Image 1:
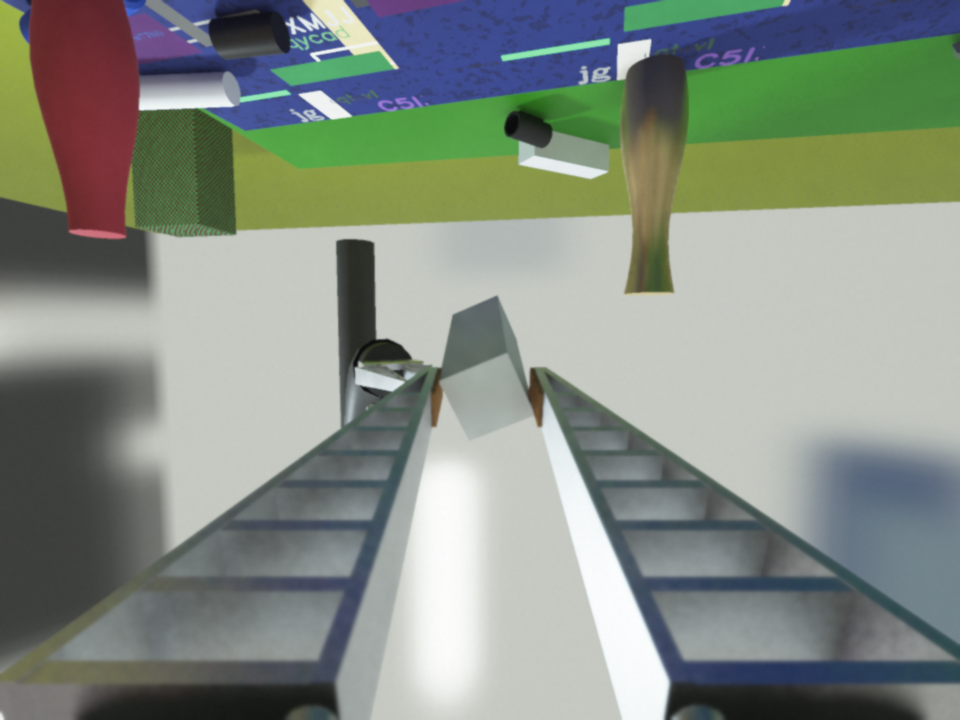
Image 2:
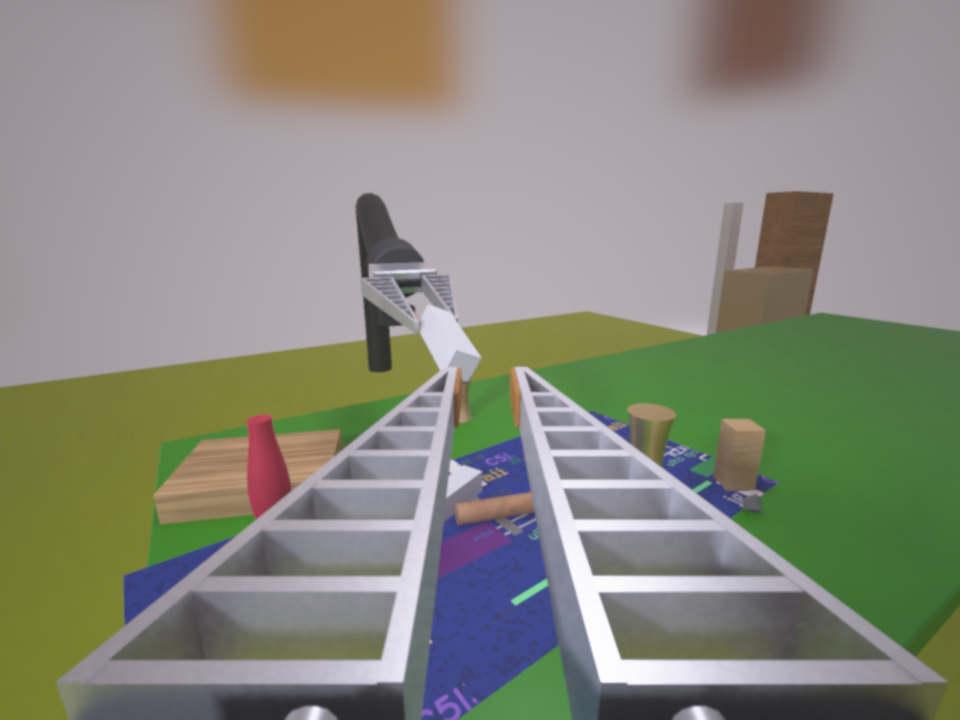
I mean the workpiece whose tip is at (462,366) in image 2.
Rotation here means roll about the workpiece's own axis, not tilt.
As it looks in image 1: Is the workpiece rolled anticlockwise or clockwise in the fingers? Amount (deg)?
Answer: anticlockwise, 24°
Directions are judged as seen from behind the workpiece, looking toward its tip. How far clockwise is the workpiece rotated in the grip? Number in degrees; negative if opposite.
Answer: -24
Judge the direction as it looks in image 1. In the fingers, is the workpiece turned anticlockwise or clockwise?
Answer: anticlockwise
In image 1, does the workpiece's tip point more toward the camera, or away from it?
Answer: away
